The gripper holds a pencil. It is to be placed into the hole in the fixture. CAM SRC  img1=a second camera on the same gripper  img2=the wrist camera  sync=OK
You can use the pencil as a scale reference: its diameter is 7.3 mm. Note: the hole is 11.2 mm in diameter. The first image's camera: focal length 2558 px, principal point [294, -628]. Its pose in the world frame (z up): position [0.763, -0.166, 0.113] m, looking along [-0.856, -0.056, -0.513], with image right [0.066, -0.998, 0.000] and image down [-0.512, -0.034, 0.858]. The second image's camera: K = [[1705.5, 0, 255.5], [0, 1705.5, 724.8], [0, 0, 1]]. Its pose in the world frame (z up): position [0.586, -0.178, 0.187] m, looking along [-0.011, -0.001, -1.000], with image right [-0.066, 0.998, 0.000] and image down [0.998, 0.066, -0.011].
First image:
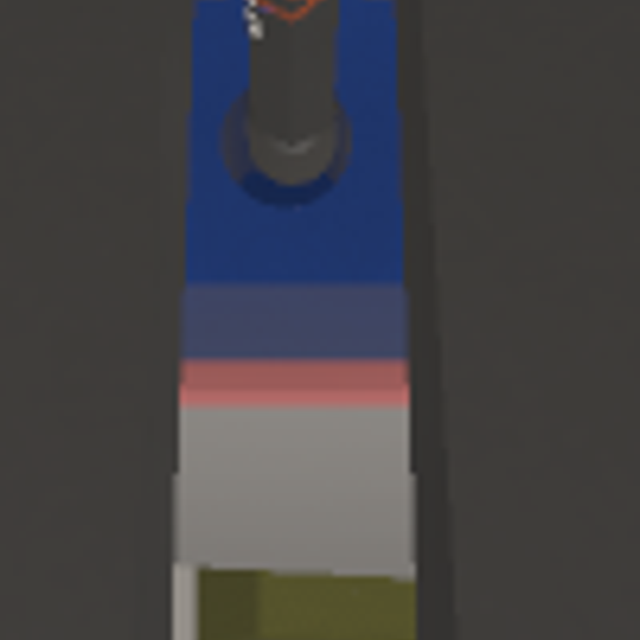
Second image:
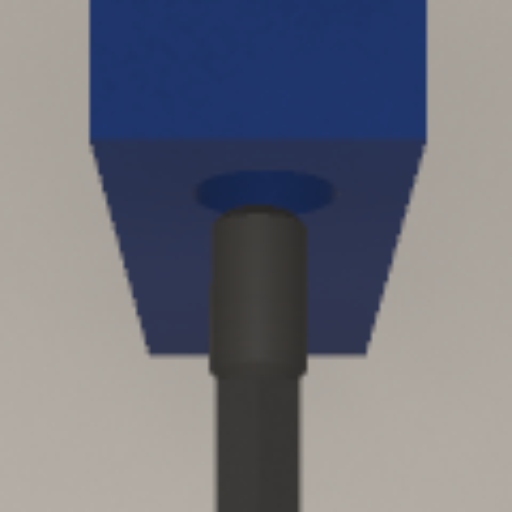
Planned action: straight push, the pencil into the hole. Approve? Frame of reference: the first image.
Yes. It's lined up and straight, so guide it straight in.
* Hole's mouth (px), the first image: [286, 139]
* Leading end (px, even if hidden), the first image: [291, 142]
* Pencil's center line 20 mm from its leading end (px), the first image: [292, 77]
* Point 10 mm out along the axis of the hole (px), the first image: [285, 108]
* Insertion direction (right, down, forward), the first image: [0.00, 0.51, 0.86]
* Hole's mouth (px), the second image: [265, 194]
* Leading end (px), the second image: [258, 215]
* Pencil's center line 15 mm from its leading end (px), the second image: [258, 413]
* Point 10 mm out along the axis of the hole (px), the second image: [265, 325]
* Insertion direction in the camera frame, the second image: [0.00, -1.00, 0.01]
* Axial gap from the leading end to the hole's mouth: 1.9 mm
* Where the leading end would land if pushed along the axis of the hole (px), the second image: [258, 191]
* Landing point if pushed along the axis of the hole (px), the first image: [291, 148]
